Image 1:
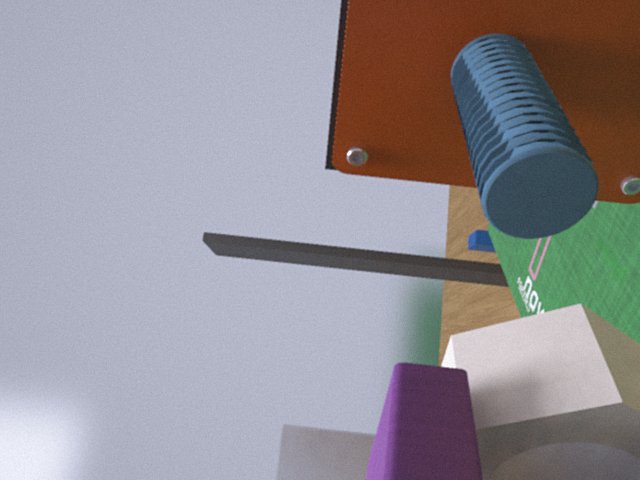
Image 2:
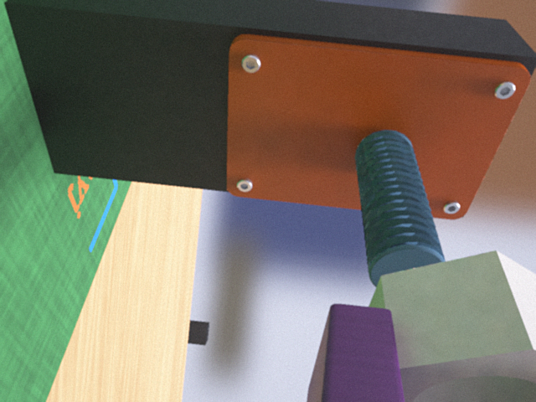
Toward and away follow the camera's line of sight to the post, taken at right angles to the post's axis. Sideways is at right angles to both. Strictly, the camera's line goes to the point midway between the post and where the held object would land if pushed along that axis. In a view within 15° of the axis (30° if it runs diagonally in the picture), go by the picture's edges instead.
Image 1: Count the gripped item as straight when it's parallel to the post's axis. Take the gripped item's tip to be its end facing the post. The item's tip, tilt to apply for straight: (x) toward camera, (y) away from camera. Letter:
x
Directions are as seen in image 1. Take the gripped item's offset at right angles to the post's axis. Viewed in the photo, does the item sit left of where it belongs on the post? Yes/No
Yes
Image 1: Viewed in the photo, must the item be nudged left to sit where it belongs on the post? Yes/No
No
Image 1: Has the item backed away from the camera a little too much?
Yes
